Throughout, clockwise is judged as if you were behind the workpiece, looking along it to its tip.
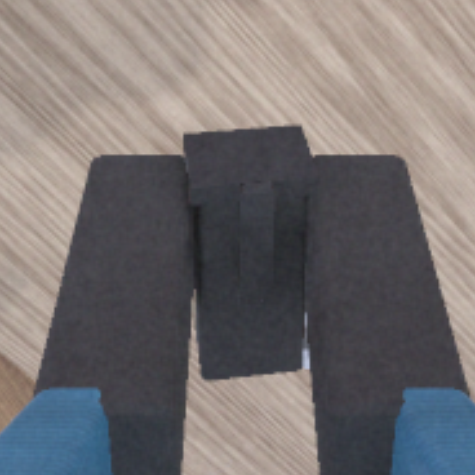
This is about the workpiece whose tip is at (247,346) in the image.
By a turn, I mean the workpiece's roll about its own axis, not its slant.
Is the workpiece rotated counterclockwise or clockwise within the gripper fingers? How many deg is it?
counterclockwise, 7.8°
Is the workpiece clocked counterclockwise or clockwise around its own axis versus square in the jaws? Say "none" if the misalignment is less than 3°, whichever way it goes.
counterclockwise
